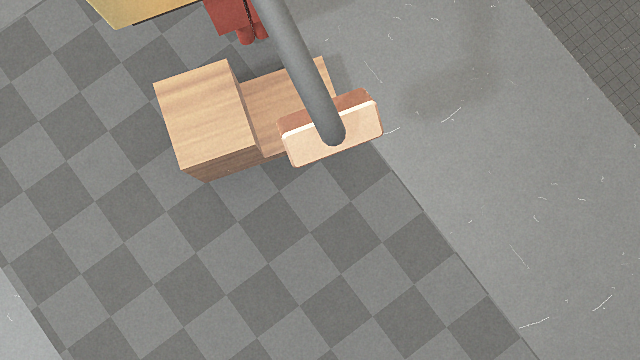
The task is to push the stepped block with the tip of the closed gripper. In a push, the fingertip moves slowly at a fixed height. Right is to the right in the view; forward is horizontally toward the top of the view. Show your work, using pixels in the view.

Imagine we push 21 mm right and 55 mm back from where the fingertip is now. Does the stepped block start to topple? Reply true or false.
Center of mass: (235, 121)
Path: (254, 35) to (282, 107)
The push is 8 mm up, and the edge of the base is 34 mm past the center of mass.
Tipping takes table friction over about 4.2, and most tables have less.
Answer: false
